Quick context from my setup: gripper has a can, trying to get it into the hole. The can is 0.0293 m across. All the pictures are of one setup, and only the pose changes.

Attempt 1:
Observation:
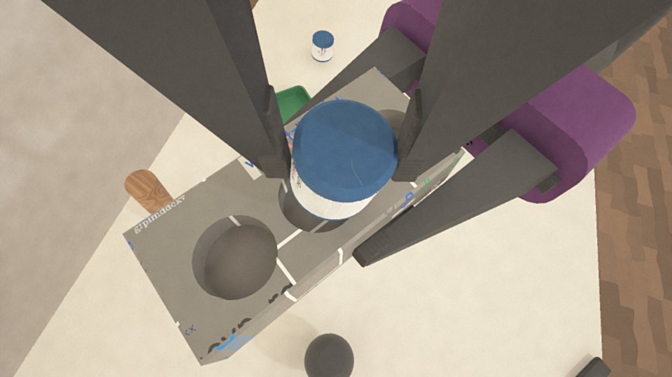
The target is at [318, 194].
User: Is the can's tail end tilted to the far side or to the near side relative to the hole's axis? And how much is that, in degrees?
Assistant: near side, 5.6°
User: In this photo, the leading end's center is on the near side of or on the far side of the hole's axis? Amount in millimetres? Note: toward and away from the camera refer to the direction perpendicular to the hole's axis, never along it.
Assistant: near side, 0.6 mm
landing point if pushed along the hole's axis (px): [331, 194]
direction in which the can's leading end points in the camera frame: [-0.15, 0.29, 0.94]

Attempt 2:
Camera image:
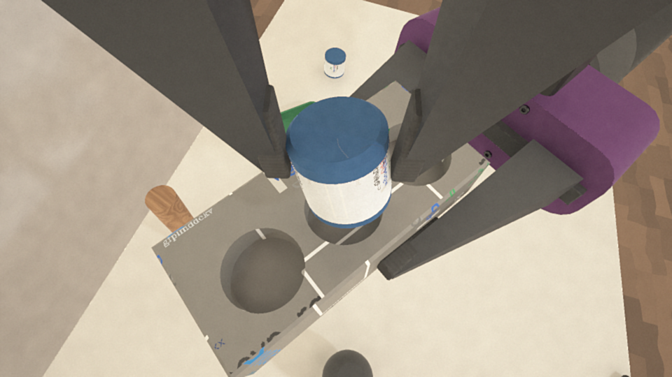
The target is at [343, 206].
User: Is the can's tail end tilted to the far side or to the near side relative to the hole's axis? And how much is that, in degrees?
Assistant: far side, 10.8°
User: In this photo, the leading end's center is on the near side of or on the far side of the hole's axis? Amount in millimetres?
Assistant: near side, 1.1 mm
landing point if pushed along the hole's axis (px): [349, 209]
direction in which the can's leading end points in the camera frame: [0.15, 0.57, 0.81]

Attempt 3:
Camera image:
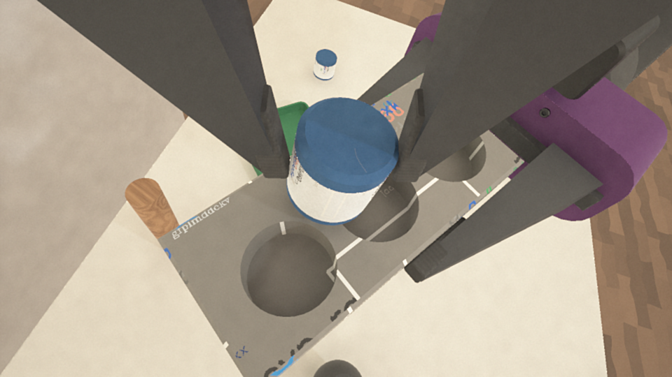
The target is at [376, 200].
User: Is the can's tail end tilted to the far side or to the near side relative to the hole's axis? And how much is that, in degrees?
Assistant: far side, 3.3°
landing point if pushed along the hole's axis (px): [327, 191]
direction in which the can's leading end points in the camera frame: [-0.22, 0.45, 0.87]

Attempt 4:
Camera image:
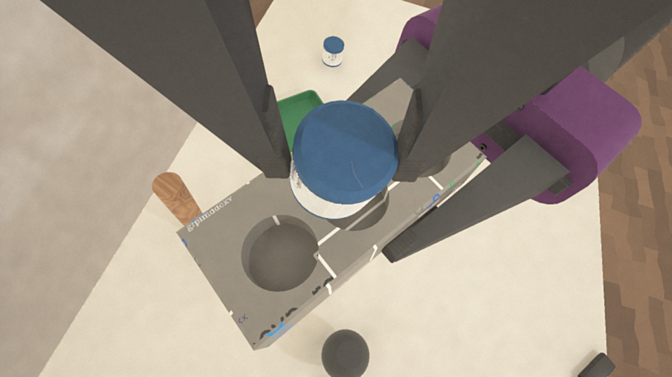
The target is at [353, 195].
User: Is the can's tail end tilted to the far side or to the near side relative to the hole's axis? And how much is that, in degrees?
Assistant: near side, 6.7°
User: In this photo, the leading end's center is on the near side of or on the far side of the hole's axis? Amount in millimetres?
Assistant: near side, 4.0 mm
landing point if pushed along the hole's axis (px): [331, 203]
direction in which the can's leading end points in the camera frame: [-0.16, 0.26, 0.95]

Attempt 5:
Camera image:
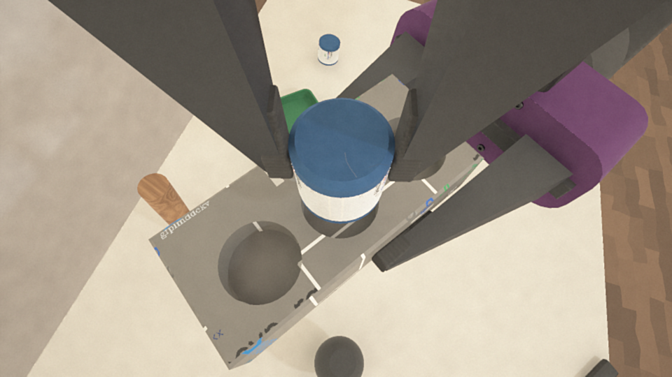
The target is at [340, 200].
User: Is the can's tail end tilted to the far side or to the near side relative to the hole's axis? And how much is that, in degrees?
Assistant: 0.0°
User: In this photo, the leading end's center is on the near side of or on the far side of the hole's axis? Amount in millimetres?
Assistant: 0.0 mm
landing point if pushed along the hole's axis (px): [340, 200]
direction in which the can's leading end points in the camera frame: [-0.01, 0.38, 0.92]

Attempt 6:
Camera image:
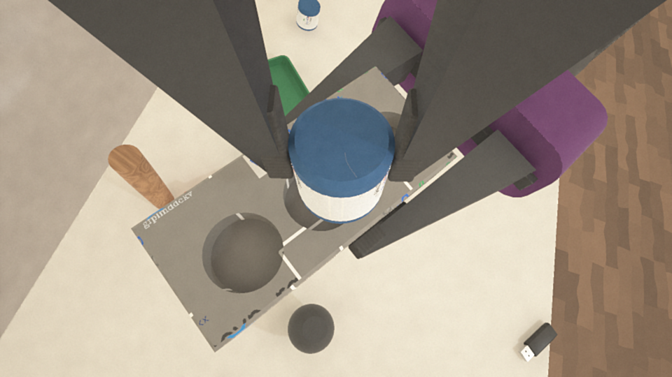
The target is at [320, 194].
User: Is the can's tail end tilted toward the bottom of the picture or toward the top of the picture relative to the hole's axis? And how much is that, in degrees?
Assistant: up, 6.4°
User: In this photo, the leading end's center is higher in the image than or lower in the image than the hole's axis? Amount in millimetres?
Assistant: lower, 2.3 mm
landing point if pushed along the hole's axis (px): [335, 199]
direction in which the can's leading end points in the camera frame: [-0.01, 0.38, 0.92]

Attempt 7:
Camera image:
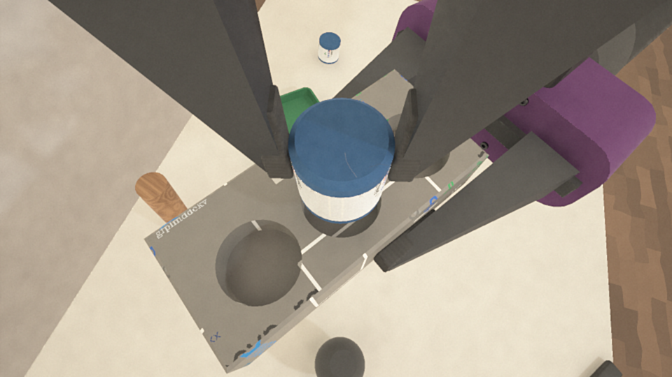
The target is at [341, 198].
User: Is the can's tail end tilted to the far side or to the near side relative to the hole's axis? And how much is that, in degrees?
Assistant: 0.0°
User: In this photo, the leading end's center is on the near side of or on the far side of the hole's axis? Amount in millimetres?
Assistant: far side, 0.7 mm
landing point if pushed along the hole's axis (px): [340, 196]
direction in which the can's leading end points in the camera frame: [-0.01, 0.38, 0.92]

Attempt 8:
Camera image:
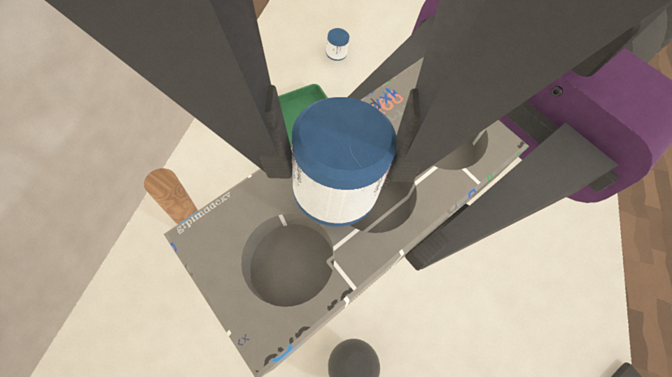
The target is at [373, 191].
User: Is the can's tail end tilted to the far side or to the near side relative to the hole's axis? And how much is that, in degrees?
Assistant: far side, 8.1°
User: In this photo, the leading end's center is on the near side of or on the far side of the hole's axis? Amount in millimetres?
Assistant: near side, 2.6 mm
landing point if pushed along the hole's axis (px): [334, 193]
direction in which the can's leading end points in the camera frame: [-0.10, 0.50, 0.86]
